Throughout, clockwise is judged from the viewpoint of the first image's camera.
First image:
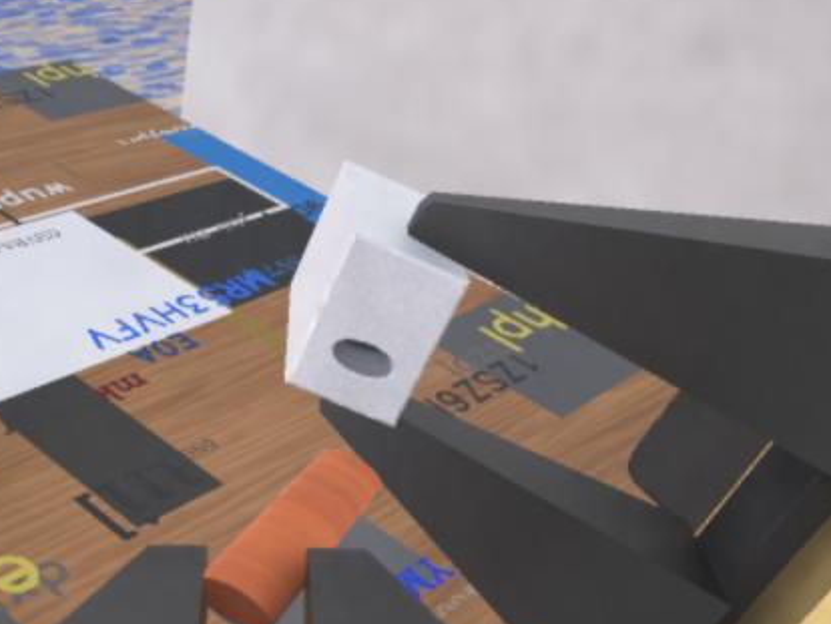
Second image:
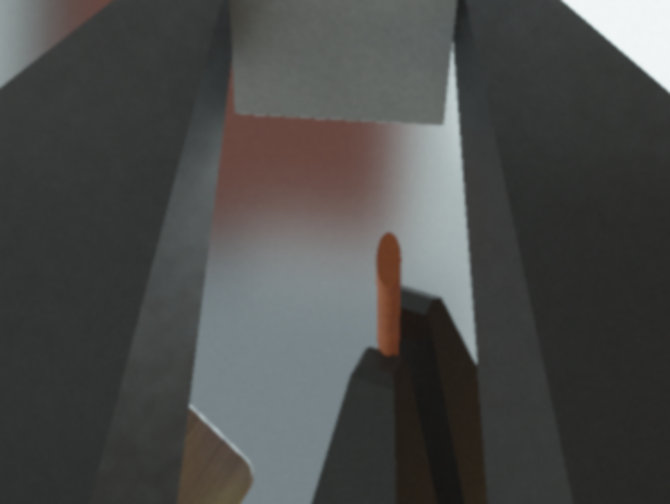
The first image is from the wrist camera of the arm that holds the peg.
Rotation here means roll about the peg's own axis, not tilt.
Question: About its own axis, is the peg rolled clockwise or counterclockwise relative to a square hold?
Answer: Clockwise

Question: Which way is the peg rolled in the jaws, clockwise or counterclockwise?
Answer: Clockwise
